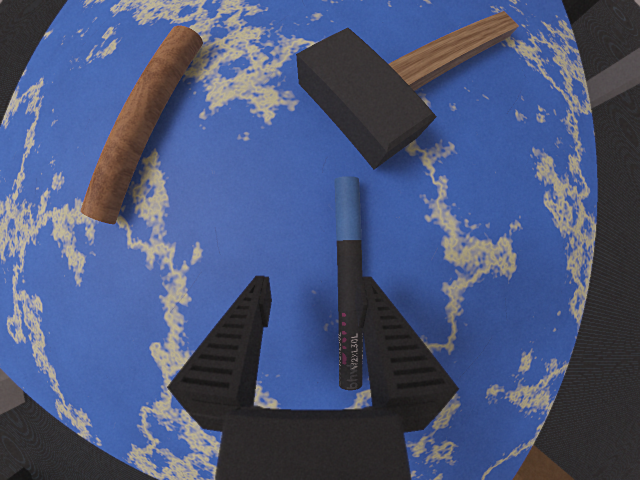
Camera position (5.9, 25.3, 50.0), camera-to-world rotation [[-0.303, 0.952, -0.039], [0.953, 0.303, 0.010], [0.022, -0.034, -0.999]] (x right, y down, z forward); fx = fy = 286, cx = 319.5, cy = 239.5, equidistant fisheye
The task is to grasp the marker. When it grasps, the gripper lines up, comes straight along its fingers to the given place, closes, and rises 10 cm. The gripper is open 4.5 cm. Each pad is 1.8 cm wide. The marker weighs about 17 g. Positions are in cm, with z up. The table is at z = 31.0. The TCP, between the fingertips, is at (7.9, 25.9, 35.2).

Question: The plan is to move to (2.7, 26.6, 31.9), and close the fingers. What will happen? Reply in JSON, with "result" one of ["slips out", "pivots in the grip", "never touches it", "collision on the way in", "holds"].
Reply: {"result": "holds"}

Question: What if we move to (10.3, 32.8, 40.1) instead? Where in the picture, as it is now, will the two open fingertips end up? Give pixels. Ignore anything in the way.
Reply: (404, 409) and (495, 392)

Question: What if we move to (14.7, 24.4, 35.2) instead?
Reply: (216, 387) and (292, 393)
